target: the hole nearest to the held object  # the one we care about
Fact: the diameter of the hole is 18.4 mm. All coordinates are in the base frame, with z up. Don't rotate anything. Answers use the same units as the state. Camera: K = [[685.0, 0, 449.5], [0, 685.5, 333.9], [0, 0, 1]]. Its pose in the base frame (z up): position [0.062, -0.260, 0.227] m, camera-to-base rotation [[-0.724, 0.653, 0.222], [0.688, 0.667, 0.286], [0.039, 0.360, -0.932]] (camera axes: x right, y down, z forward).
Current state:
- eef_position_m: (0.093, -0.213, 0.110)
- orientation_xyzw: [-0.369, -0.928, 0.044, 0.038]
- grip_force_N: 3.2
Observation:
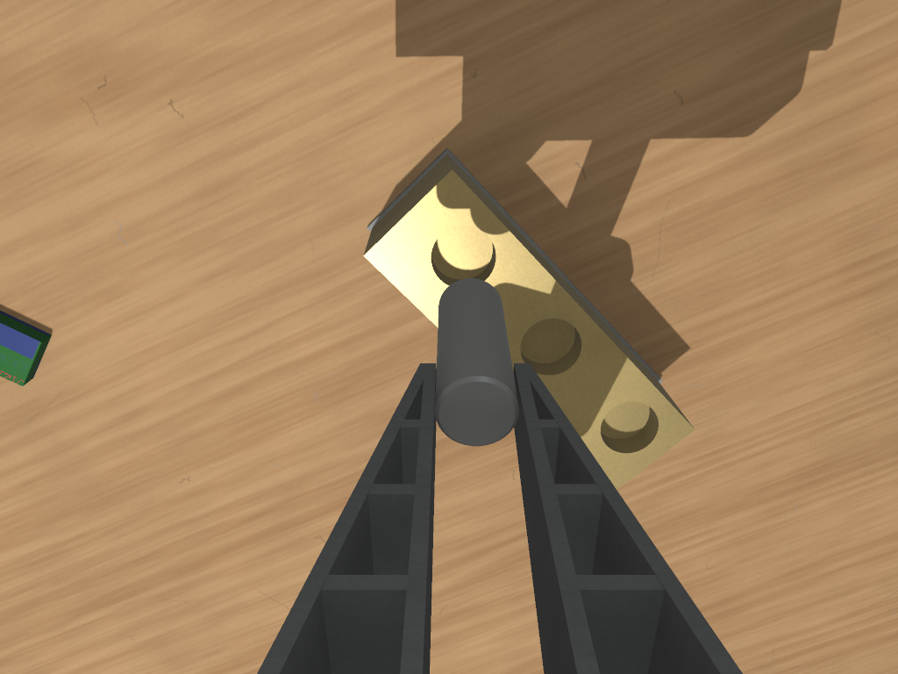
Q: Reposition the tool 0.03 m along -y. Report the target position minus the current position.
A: (0.000, -0.030, 0.000)
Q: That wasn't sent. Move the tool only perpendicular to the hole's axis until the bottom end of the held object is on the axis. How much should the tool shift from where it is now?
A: (-0.001, 0.000, 0.000)
